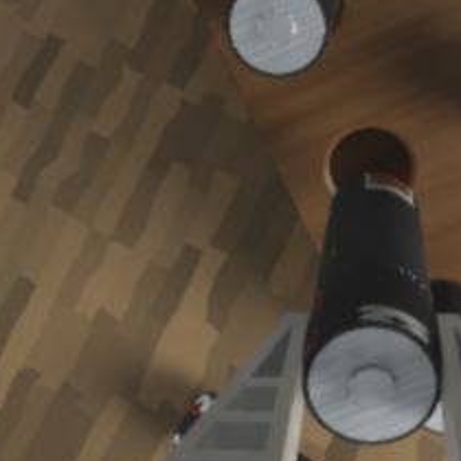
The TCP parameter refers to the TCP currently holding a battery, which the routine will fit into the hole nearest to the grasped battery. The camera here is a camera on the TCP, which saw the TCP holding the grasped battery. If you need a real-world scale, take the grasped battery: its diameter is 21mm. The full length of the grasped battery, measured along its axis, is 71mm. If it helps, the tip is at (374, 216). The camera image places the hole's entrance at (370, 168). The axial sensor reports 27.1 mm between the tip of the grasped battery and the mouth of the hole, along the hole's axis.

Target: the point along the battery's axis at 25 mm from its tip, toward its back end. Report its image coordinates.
(373, 261)
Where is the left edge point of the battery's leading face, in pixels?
(328, 215)
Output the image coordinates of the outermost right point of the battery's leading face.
(420, 216)
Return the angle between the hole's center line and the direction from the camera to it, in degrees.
19°
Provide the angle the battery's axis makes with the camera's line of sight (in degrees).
21°
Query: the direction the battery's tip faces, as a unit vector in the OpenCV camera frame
[0.00, -0.27, 0.96]
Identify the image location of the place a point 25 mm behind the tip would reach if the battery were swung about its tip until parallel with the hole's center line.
(373, 263)
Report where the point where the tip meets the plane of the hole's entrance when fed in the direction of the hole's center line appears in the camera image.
(374, 176)
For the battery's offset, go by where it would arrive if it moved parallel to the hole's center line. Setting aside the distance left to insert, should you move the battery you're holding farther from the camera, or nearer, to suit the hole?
Nearer
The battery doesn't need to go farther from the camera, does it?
No, it doesn't.
